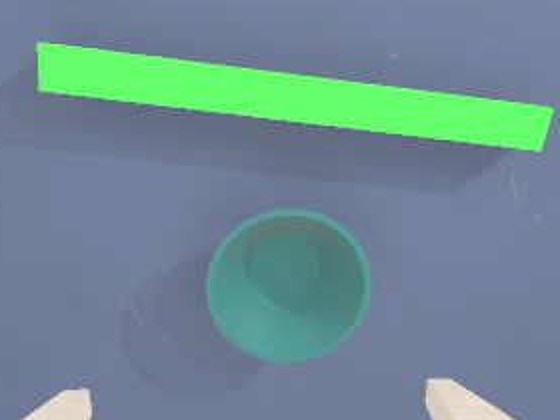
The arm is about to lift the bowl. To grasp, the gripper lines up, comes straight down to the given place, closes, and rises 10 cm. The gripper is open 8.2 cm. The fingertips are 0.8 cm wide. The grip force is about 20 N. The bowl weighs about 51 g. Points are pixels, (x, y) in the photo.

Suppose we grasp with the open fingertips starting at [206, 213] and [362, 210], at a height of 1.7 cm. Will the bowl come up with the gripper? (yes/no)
no
